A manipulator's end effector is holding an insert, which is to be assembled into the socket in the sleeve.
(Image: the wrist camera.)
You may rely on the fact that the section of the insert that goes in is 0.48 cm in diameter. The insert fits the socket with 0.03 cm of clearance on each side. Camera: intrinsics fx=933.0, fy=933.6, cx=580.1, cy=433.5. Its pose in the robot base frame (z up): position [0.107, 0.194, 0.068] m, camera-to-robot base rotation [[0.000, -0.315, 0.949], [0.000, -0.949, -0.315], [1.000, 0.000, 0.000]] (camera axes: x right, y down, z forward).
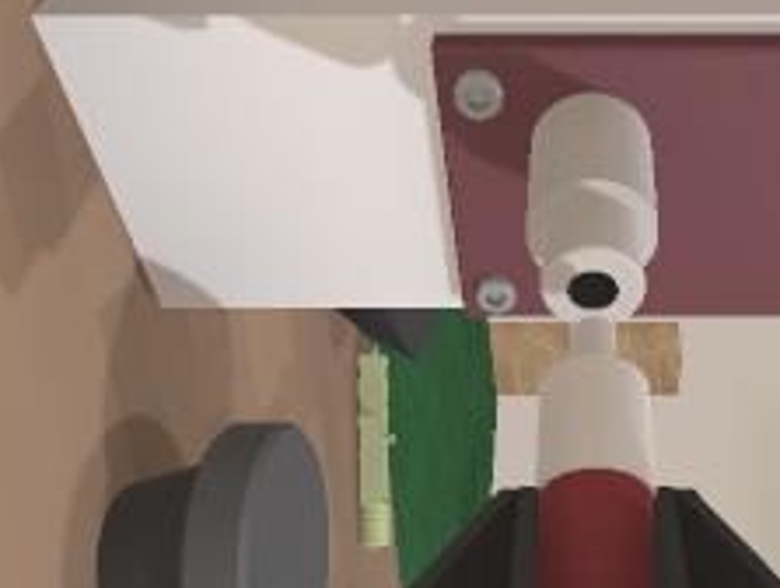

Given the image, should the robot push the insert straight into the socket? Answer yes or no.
Yes. It's lined up and straight, so slide it straight in.
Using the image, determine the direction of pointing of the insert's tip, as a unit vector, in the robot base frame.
[0.86, 0.51, 0.00]
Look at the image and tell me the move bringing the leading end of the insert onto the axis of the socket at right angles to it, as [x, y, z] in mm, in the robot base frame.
[0.0, 0.0, 0.0]
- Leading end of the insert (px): [593, 332]
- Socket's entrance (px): [592, 291]
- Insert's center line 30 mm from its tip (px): [596, 568]
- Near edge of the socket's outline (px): [592, 272]
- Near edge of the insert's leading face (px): [593, 315]
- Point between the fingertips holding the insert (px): [595, 539]
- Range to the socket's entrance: 10.6 cm
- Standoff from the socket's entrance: 7 mm
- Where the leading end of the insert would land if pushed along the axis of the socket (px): [592, 291]
